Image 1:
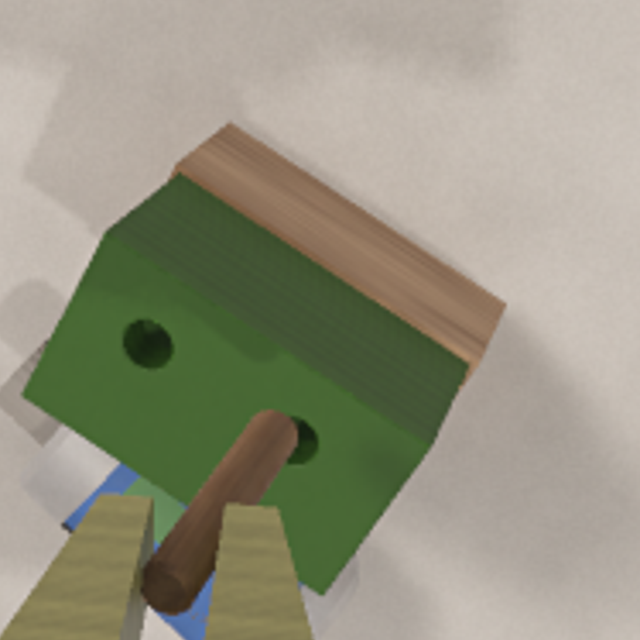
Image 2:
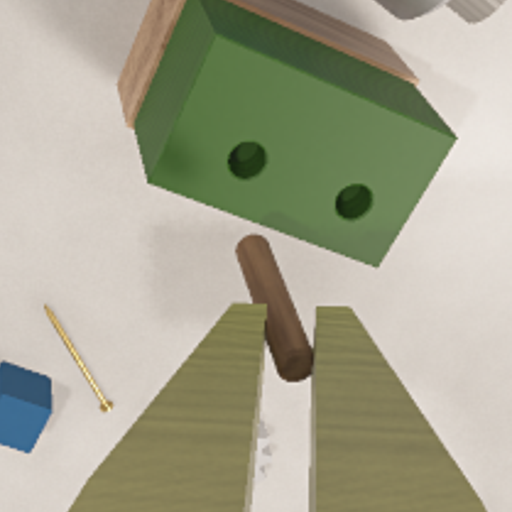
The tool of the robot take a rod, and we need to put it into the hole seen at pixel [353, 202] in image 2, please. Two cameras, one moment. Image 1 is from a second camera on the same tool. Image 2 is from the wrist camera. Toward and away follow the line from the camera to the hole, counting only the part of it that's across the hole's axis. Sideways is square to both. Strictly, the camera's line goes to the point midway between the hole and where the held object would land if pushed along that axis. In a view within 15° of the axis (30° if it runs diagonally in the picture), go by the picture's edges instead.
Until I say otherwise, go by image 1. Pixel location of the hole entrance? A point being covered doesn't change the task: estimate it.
[146, 345]
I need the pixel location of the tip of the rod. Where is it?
[274, 431]
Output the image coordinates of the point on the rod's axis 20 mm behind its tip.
[223, 505]
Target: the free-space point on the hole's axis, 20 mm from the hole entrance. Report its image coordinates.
[89, 404]
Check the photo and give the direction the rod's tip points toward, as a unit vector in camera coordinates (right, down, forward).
[0.31, -0.43, 0.85]
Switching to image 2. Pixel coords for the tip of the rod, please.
[251, 248]
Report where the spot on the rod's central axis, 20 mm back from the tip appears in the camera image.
[273, 304]
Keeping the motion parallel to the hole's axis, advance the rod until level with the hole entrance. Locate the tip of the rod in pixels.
[237, 208]
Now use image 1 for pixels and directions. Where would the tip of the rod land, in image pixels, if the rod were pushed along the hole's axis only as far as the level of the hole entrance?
[309, 380]
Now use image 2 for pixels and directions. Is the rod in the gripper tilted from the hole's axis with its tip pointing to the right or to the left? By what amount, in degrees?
0.0°
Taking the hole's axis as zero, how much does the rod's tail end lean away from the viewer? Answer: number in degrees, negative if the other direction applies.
0.0
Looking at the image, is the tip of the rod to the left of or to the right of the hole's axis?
left
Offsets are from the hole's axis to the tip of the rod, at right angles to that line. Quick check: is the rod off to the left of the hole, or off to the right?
It's off to the left.
